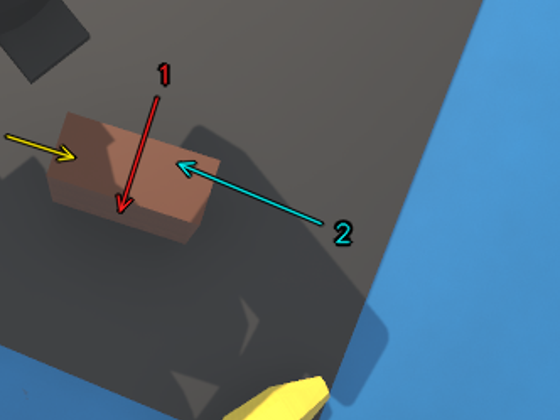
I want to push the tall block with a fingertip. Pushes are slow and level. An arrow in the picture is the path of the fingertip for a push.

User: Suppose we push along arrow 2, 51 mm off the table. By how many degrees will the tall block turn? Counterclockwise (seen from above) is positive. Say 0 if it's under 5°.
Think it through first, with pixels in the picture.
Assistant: The push goes from (321, 223) to (179, 164).
In the picture, it goes mostly left.
The center of mass is at (130, 182). Projected to the push's height, it's at (131, 175).
The push's line passes above the center of mass.
Pushing left, above the center of mass, turns it counterclockwise.
Answer: 13
